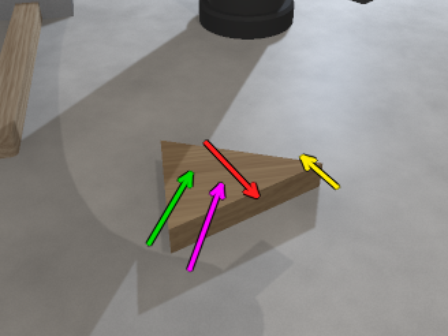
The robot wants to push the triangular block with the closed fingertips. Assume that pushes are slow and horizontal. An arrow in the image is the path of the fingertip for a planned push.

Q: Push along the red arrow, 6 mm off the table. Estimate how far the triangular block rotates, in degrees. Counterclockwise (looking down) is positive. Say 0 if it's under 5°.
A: -22
